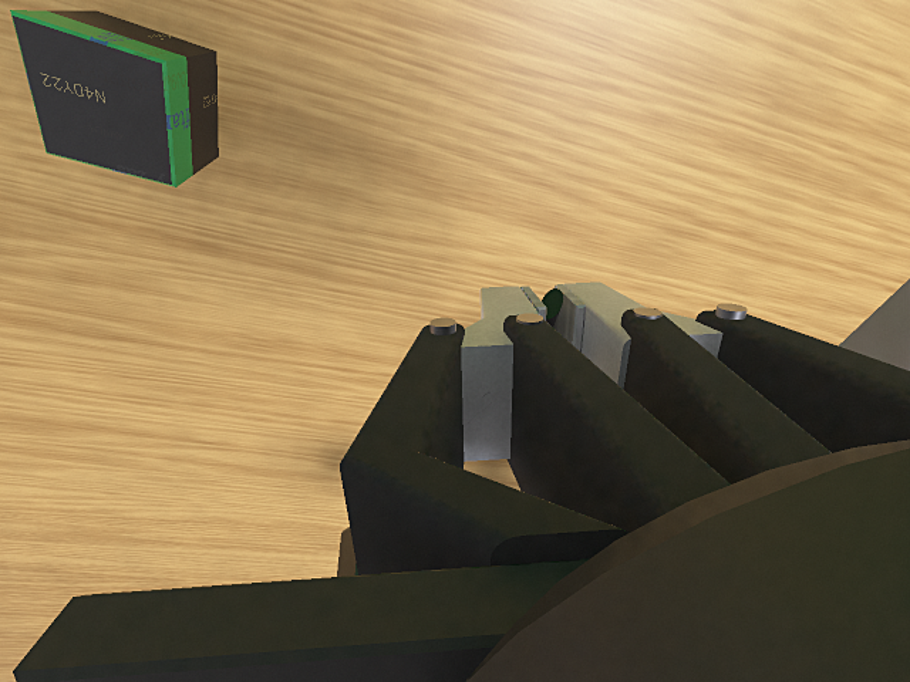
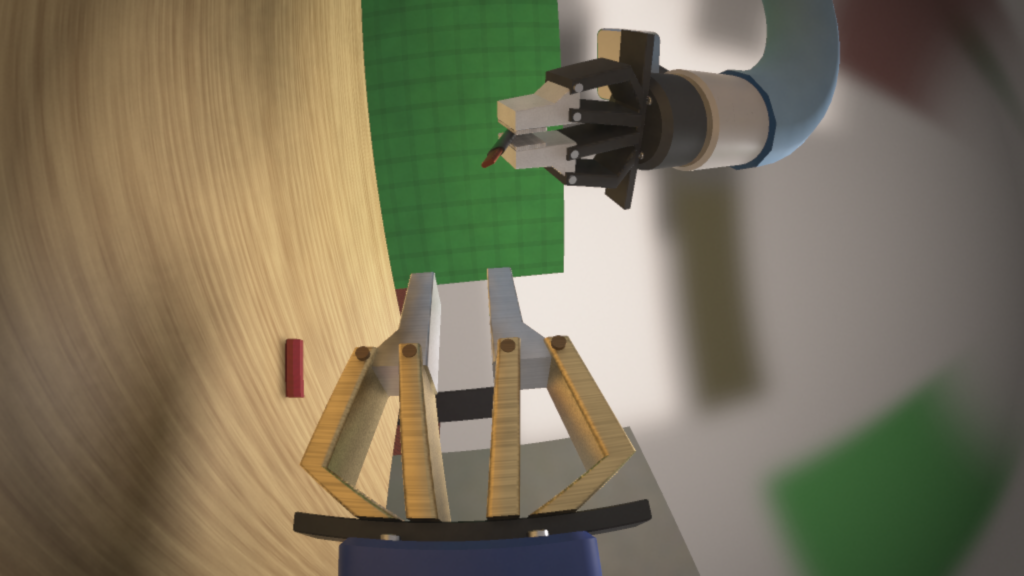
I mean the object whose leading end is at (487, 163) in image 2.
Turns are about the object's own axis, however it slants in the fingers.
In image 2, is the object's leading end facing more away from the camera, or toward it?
toward
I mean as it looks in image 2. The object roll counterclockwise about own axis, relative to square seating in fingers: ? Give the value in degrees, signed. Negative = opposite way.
+30
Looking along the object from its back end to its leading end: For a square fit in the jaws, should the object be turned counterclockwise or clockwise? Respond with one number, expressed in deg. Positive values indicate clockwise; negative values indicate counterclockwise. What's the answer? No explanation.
-30
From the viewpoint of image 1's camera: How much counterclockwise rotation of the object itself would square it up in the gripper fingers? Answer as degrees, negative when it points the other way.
+30
